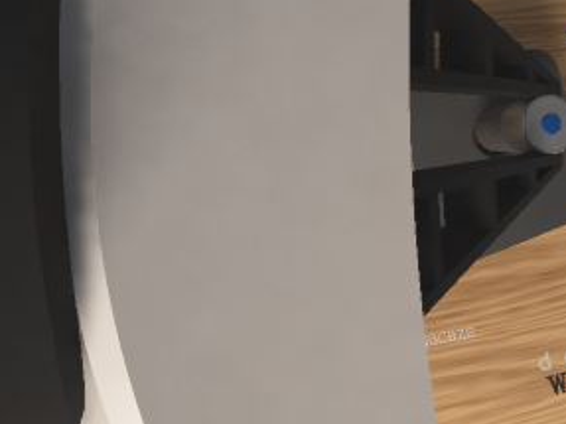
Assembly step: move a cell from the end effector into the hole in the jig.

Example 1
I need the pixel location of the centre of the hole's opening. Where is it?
(497, 132)

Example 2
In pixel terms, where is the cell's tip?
(495, 129)

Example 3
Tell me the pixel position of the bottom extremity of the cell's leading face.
(495, 151)

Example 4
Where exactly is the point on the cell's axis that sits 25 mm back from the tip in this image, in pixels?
(512, 127)

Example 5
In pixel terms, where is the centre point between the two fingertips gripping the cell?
(543, 125)

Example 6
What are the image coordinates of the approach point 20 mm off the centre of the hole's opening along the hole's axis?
(509, 133)

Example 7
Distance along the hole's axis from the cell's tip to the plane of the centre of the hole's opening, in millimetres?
Can't tell exactly from nearly end-on: roughly 4 to 28 mm. A side view would settle it.

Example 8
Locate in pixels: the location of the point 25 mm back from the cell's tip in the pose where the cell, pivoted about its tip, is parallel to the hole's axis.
(512, 129)

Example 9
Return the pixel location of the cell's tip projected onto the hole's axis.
(501, 132)

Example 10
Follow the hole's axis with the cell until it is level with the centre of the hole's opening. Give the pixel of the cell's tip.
(491, 129)

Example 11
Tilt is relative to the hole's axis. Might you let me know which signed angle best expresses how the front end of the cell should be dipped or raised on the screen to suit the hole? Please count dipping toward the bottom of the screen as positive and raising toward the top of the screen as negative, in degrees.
-2°

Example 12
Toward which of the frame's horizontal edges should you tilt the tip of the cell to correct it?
Toward the top edge
